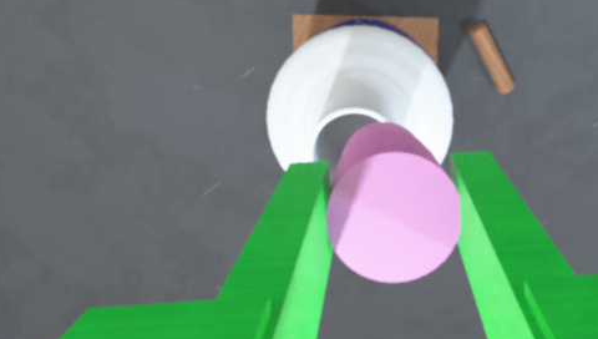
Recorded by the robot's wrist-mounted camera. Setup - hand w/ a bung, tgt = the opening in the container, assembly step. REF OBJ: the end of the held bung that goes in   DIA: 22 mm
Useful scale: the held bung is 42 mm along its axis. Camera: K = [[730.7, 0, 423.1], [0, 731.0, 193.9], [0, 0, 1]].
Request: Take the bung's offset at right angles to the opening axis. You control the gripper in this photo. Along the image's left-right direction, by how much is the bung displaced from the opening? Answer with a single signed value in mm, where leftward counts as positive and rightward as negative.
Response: -7.5 mm
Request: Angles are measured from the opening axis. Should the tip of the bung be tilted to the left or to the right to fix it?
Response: The tip should be tilted to the right.
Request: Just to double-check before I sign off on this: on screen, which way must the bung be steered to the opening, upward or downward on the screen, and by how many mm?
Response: Downward, 4.9 mm
